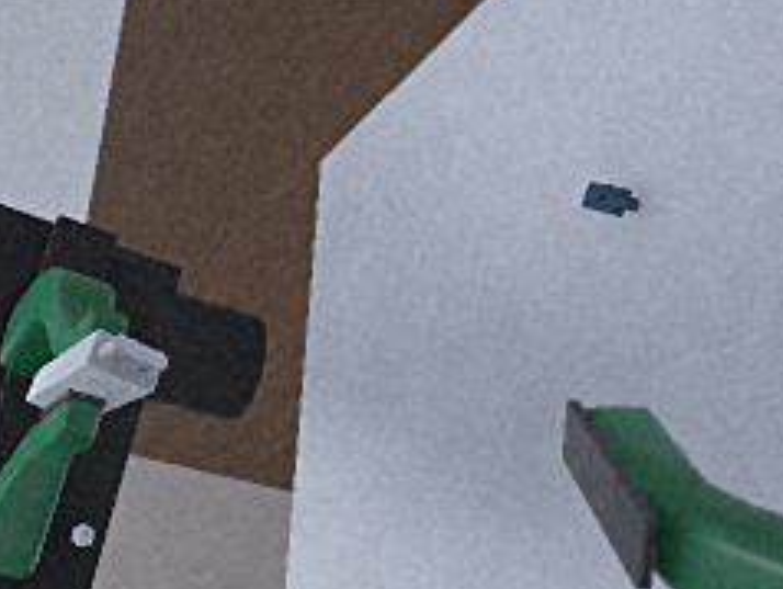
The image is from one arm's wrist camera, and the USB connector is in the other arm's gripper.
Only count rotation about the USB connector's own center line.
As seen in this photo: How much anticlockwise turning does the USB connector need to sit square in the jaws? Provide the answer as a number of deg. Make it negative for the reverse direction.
5
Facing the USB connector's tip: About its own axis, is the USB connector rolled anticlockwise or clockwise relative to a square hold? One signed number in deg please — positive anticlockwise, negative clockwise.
-5
